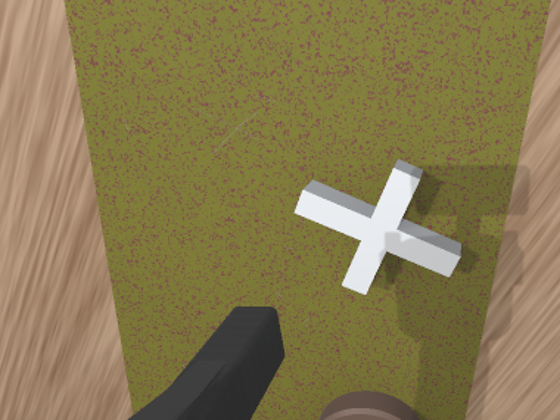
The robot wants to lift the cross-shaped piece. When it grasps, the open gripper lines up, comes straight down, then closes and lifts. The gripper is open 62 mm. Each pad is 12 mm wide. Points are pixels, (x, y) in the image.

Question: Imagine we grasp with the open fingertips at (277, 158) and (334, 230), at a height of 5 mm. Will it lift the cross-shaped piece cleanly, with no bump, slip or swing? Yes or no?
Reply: No
